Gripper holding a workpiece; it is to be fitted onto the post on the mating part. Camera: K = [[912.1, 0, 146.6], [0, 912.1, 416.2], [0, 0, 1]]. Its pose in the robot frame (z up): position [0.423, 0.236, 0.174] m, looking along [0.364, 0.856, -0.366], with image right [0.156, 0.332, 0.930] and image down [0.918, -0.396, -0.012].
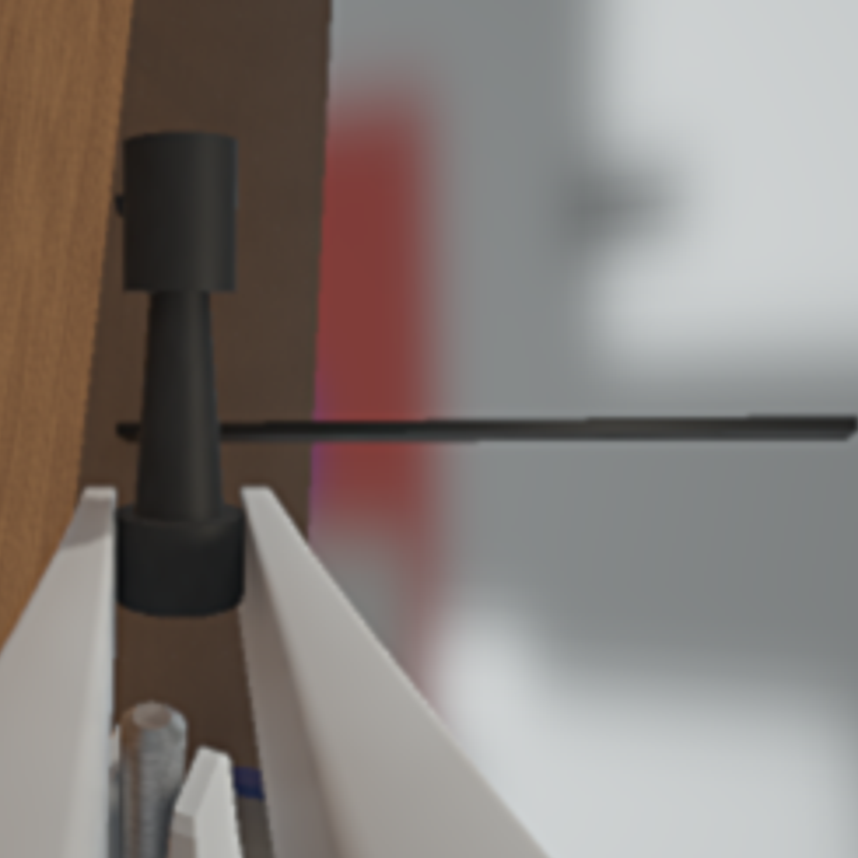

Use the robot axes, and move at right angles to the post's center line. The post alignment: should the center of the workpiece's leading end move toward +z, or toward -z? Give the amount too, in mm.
2.7 mm -z

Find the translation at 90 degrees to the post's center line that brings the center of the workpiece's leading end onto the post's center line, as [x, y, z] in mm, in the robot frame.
[-0.5, -1.6, -2.7]

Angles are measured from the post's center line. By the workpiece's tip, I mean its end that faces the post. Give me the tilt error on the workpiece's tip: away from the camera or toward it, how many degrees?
Toward the camera, 19°

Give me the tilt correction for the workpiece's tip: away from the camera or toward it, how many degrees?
Away from the camera, 19°

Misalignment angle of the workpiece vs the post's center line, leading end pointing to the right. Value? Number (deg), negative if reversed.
1

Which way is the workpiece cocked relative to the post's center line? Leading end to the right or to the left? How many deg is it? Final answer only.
1° right

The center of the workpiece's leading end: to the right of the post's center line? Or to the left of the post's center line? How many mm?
3.1 mm right

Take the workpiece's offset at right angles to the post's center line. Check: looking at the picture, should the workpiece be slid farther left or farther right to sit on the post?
Farther left

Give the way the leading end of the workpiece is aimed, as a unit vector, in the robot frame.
[0.95, -0.30, -0.05]

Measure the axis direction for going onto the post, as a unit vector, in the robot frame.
[0.98, 0.00, -0.18]

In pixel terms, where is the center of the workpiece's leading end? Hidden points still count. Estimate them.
(178, 598)

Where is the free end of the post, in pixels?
(152, 716)

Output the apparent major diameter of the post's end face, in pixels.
38

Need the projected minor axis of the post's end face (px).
27

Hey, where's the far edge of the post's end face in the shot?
(152, 702)

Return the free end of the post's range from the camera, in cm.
13.0 cm

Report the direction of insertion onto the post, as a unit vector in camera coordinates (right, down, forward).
[-0.01, 0.91, 0.42]

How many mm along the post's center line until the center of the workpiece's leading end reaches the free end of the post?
19.1 mm

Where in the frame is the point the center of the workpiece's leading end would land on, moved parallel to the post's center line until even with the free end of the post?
(175, 713)

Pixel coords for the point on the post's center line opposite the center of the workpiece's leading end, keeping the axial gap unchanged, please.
(154, 600)
